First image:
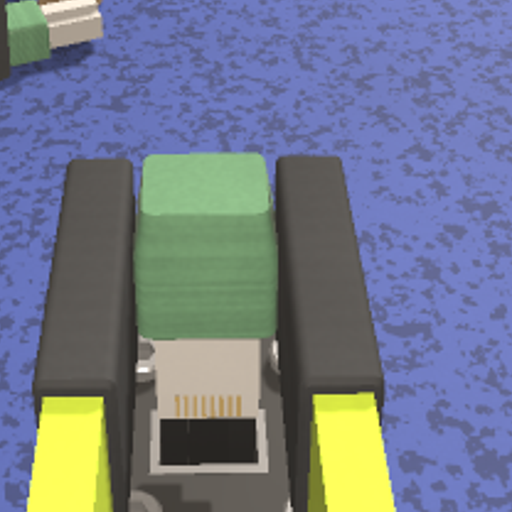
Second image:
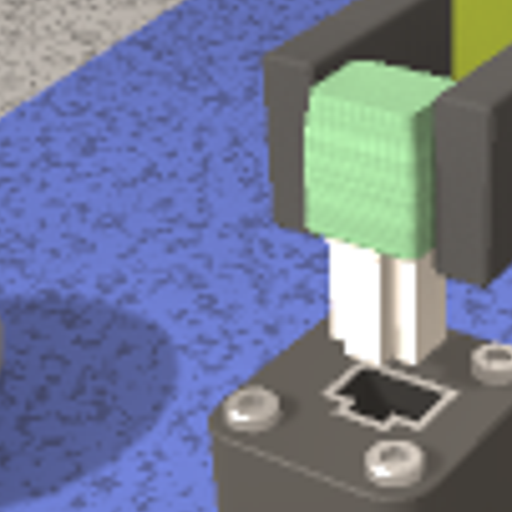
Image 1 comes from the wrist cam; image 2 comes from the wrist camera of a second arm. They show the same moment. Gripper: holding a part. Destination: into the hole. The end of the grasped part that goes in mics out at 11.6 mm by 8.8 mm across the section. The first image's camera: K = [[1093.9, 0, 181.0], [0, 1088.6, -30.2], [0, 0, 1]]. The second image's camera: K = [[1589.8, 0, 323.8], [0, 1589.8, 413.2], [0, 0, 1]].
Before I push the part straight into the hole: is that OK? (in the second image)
Yes. It's lined up and straight, so guide it straight in.
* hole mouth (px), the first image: (208, 440)
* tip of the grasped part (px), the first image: (207, 396)
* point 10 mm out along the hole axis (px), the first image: (207, 382)
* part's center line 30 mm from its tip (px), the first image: (204, 197)
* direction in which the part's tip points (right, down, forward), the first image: [0.02, 0.88, 0.47]
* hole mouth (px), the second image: (390, 393)
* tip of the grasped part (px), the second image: (389, 339)
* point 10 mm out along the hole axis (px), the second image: (388, 323)
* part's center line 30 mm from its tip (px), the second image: (383, 104)
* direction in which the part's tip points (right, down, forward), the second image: [0.04, 0.81, 0.58]
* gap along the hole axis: 7.8 mm
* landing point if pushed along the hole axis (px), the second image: (390, 393)
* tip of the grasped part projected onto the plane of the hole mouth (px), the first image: (208, 441)
